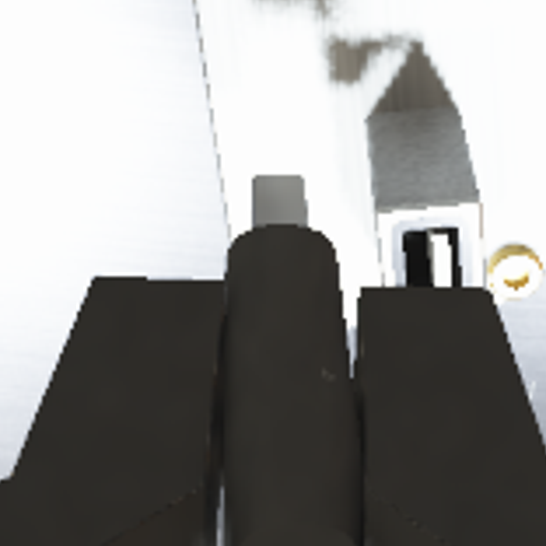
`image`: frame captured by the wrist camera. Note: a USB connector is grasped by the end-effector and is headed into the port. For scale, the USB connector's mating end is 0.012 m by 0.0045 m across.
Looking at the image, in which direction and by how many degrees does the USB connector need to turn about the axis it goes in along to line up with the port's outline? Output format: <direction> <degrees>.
counterclockwise 8

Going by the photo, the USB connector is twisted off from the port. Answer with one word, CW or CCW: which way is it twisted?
CW

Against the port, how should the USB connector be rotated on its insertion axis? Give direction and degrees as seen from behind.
Anticlockwise 8°

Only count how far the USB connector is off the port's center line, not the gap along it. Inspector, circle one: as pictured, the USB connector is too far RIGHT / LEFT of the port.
Left

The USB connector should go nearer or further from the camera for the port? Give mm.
Further, 8 mm.

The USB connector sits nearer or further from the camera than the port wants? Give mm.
Nearer, 8 mm.

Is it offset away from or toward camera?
Toward

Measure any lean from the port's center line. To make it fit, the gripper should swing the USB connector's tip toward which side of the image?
Right

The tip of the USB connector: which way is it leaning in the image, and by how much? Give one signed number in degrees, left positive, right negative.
2°

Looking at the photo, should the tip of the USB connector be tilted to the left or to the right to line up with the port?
To the right.
